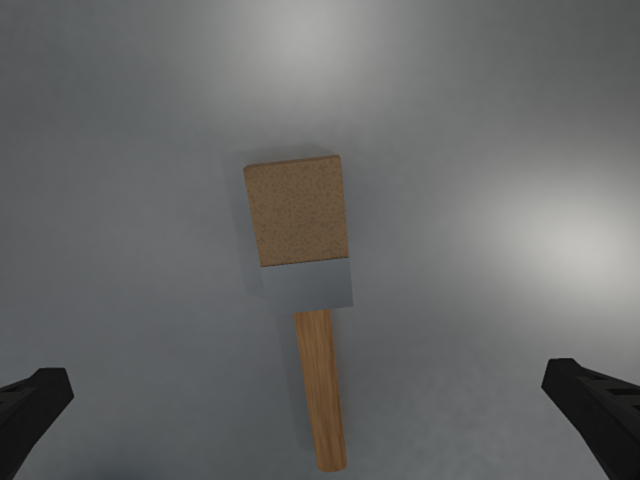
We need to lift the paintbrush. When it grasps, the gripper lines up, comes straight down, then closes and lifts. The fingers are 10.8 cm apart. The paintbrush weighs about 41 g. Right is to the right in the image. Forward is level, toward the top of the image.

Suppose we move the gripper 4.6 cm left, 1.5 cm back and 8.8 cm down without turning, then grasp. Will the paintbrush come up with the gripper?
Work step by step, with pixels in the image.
Open fingertips: [102, 273] and [328, 271]
Their height above the table: 0.6 cm
Way in: a finger hits the paintbrush at [329, 283].
Answer: No.
